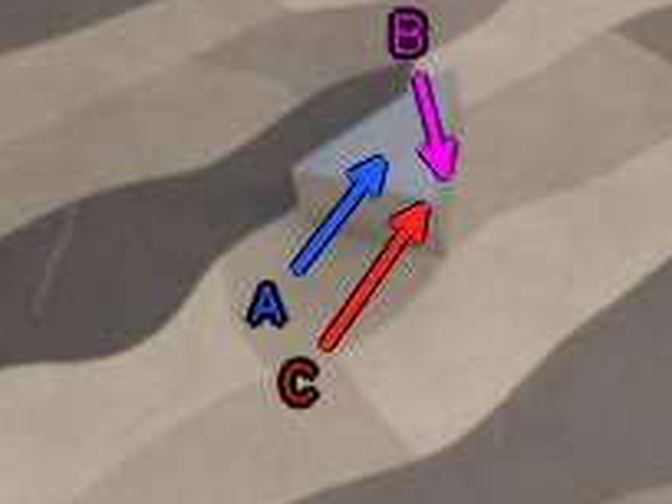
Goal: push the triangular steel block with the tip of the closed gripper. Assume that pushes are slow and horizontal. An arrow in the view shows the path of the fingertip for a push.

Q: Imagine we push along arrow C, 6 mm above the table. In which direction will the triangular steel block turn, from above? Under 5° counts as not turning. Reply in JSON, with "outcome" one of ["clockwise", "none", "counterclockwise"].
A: {"outcome": "counterclockwise"}
